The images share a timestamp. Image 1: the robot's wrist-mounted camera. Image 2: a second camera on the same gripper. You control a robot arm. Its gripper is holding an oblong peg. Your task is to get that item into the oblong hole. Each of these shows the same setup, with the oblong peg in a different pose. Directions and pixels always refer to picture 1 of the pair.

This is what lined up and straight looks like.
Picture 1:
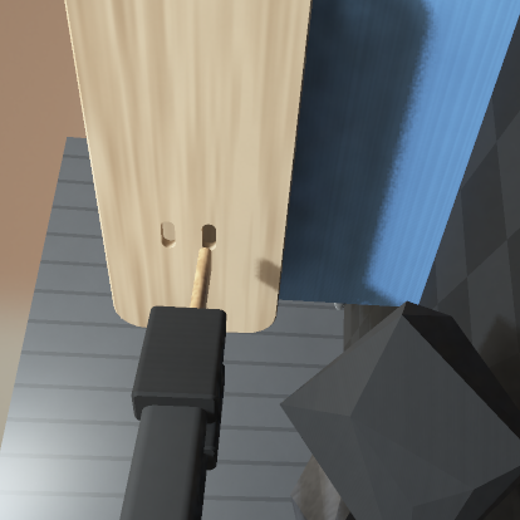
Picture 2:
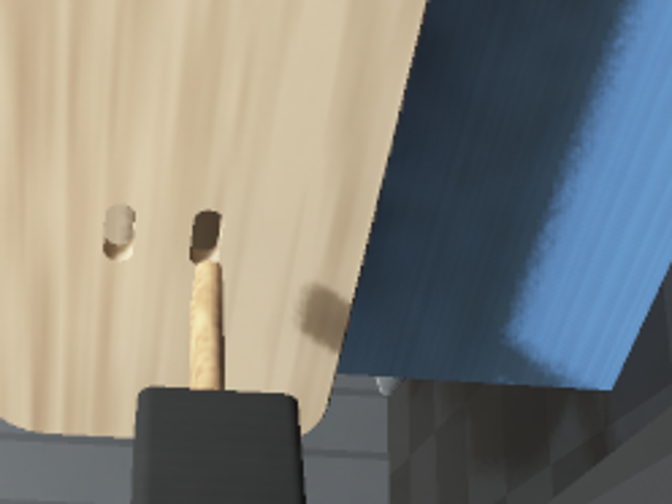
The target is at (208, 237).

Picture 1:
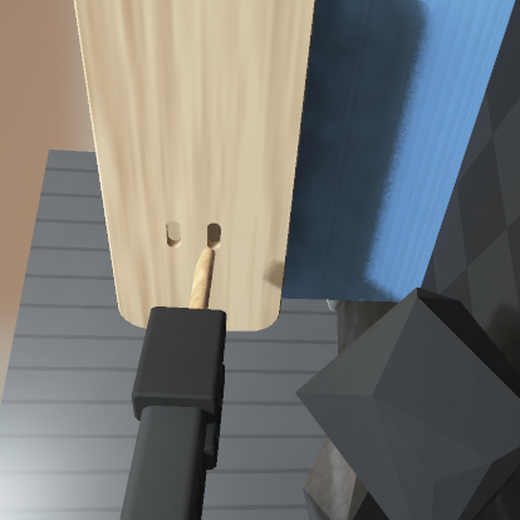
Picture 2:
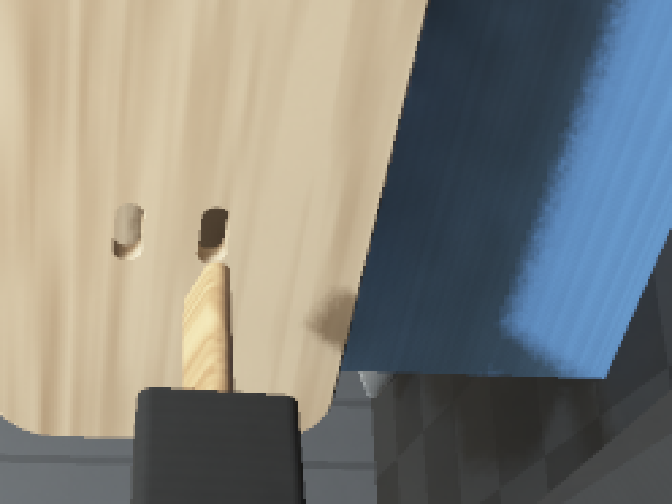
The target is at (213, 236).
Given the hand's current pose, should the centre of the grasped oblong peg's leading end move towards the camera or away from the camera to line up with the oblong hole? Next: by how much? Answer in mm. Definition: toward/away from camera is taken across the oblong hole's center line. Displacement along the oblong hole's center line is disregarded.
away, 1.0 mm
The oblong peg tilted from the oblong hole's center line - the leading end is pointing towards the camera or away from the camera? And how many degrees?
towards, 1 deg
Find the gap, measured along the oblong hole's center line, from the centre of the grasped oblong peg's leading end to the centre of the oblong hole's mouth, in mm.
9.6 mm

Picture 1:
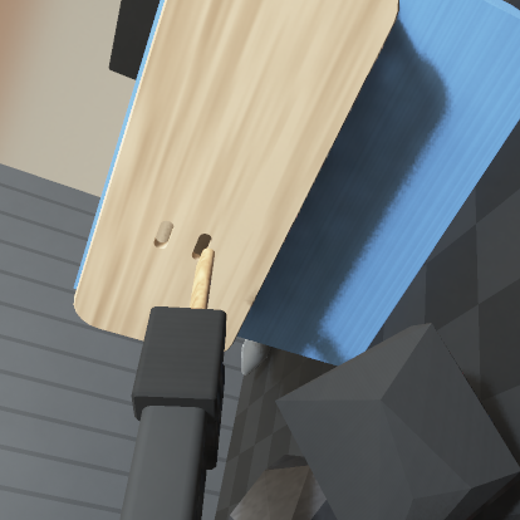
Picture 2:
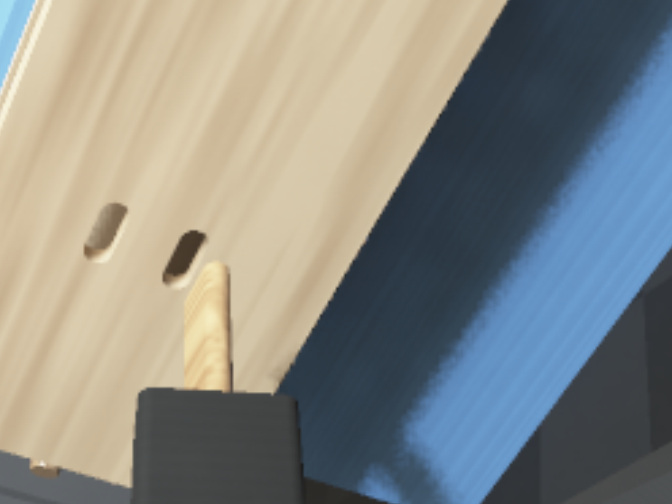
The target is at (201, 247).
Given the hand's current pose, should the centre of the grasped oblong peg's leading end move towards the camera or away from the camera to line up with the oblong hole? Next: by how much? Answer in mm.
away, 3.7 mm
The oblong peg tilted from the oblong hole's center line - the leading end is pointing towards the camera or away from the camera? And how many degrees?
towards, 9 deg
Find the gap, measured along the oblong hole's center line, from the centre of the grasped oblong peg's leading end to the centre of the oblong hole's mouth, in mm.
10.2 mm

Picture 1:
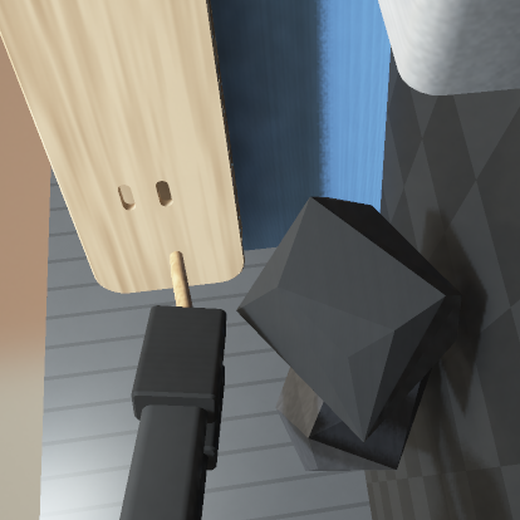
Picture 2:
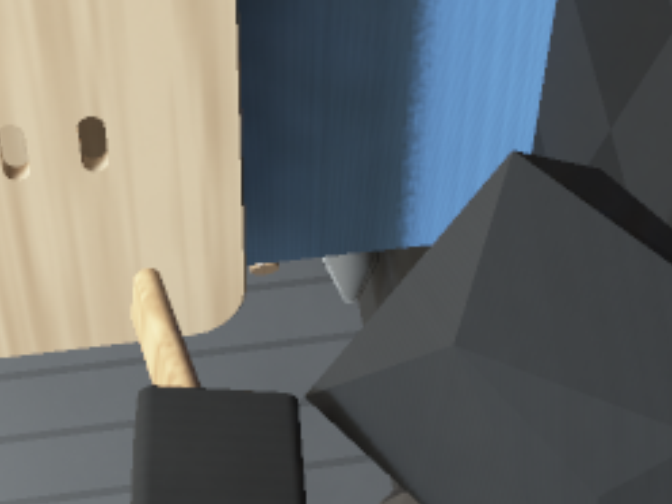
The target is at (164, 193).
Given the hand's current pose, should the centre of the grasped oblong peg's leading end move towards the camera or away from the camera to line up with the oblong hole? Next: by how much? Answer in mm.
away, 0.9 mm
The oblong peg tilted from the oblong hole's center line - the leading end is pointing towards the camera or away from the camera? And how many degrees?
away, 2 deg
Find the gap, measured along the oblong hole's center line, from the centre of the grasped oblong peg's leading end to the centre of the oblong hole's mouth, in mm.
26.9 mm
